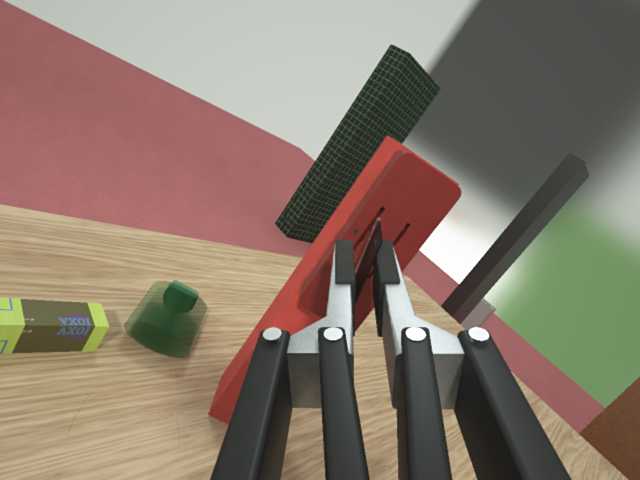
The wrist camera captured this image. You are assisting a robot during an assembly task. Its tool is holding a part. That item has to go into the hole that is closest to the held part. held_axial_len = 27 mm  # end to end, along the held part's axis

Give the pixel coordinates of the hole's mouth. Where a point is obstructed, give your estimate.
(363, 235)
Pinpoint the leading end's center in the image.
(365, 250)
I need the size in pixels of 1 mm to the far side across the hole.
2.2
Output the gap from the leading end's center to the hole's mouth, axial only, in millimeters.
10.8
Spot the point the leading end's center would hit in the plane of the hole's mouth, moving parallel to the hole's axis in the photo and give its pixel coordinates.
(362, 241)
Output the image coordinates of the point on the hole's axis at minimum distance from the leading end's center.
(366, 244)
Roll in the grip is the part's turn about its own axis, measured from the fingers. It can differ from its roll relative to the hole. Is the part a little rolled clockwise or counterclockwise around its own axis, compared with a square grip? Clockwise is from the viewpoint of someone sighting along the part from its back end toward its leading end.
clockwise
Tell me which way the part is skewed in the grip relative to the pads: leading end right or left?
right
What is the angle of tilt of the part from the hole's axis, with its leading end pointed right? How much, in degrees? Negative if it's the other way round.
6
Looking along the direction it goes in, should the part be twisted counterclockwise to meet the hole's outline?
No.
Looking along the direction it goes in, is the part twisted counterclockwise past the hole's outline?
Yes.
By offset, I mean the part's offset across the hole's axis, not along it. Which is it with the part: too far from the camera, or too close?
Too far from the camera, 2.3 mm.
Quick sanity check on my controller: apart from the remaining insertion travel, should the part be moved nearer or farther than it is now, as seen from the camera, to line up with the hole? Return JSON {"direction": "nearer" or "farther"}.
{"direction": "nearer"}
